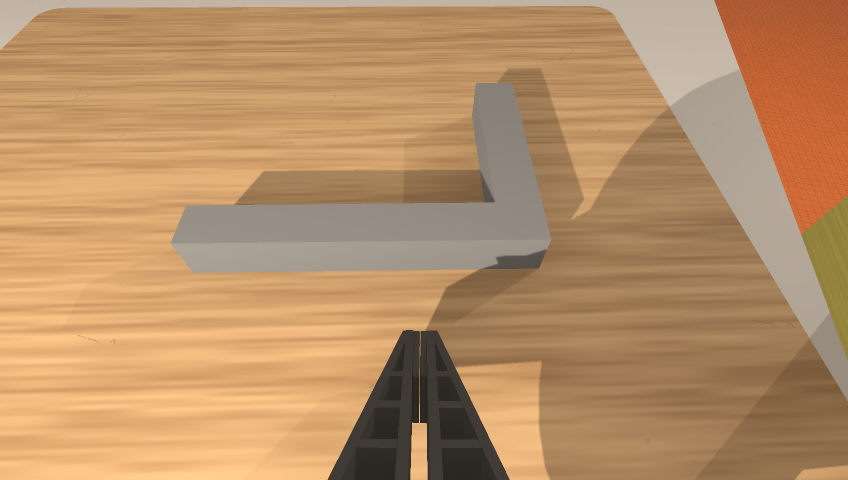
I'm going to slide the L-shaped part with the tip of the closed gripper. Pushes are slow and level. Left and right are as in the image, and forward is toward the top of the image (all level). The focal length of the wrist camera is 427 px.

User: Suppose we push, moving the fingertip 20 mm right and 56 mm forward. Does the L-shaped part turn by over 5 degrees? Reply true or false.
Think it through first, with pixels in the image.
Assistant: The push goes from [419, 351] to [467, 225].
In the image, it goes mostly up.
The center of mass is at [421, 202].
The push's line passes right of the center of mass.
Pushing up, right of the center of mass, turns it counterclockwise.
Answer: true

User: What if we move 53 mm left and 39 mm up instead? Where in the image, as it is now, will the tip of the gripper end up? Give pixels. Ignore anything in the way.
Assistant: [226, 295]

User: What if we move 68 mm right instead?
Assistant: [615, 352]
